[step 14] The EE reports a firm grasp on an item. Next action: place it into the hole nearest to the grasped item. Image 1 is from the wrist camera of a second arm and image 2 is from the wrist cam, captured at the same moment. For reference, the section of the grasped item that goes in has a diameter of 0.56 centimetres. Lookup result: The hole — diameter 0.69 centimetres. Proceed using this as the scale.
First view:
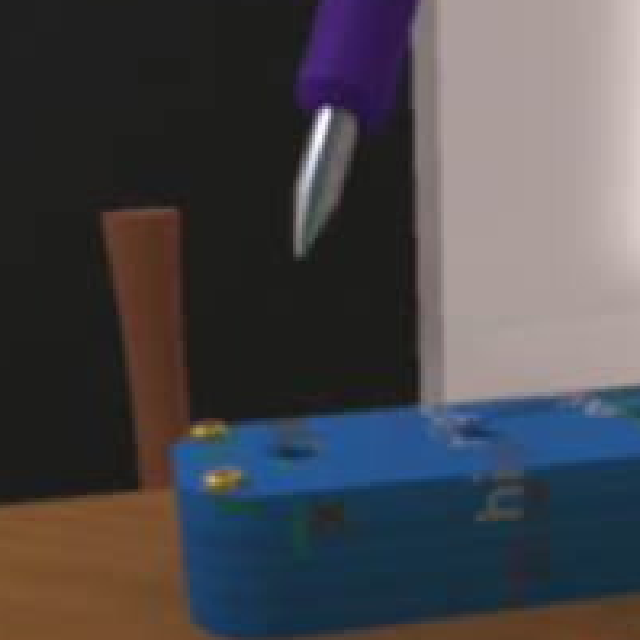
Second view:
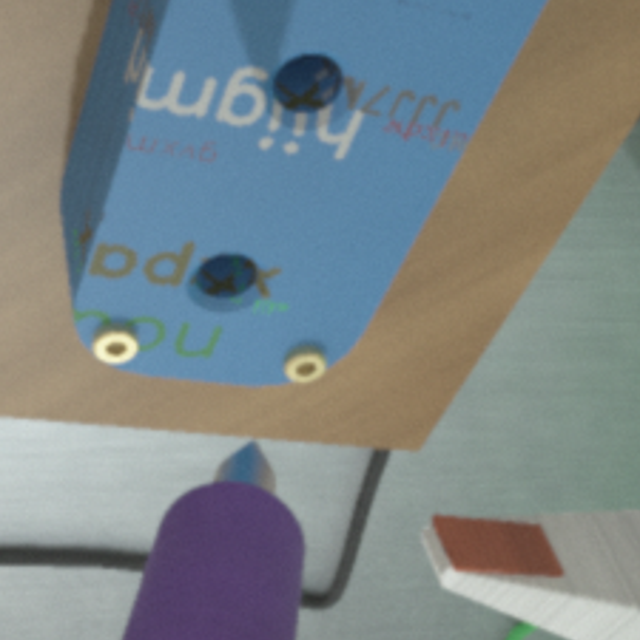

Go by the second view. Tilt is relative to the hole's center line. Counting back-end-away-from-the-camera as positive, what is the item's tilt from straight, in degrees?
-30 degrees
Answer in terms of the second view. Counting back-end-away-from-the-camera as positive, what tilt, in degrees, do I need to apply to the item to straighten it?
30 degrees
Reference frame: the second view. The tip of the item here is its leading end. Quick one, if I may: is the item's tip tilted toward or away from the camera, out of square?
Away
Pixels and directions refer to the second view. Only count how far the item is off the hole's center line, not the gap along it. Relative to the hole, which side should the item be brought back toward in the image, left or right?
Right
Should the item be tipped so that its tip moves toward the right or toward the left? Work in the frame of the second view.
Its tip should move toward the left.
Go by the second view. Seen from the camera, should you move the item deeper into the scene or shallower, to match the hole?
Deeper
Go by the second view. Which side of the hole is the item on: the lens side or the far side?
the lens side
